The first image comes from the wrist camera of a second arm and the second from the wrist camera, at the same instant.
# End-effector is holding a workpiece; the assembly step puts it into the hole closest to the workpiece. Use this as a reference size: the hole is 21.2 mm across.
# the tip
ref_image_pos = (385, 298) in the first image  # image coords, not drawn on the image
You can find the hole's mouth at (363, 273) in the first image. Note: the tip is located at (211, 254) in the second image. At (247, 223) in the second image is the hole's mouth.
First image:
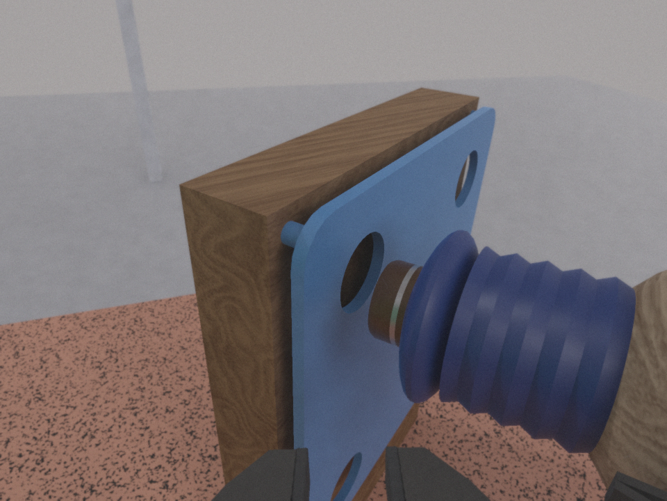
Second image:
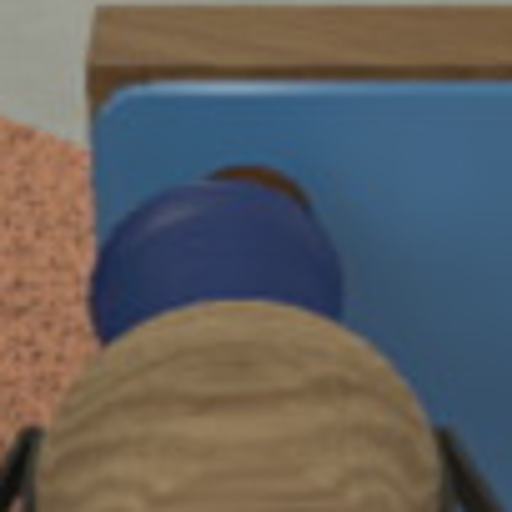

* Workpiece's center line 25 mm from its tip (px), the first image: (497, 333)
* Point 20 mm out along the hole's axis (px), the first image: (440, 302)
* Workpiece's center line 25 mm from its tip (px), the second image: (220, 339)
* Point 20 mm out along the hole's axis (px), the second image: (248, 291)
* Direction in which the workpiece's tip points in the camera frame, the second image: [-0.05, -0.54, 0.84]
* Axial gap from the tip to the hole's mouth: 9 mm
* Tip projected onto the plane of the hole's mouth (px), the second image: (212, 224)
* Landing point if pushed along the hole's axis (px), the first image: (351, 284)

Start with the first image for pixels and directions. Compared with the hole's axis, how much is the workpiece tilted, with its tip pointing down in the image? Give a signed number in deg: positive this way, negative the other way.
4.4

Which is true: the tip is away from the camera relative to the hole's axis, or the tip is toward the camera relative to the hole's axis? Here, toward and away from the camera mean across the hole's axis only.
Toward

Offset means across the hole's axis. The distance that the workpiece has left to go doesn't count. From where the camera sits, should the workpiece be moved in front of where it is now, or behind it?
behind

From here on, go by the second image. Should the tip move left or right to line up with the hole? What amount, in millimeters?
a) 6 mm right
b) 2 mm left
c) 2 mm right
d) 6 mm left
a

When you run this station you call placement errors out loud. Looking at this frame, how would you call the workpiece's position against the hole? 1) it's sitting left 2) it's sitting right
1
